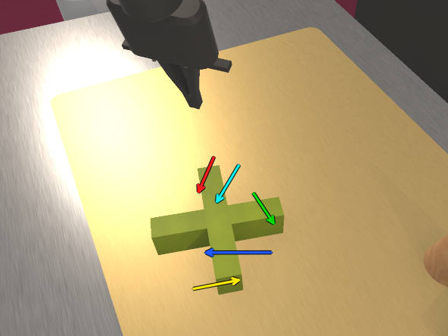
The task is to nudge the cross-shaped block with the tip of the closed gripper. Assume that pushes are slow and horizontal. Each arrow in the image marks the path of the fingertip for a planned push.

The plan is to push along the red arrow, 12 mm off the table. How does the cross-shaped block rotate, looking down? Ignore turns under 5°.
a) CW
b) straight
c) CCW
c
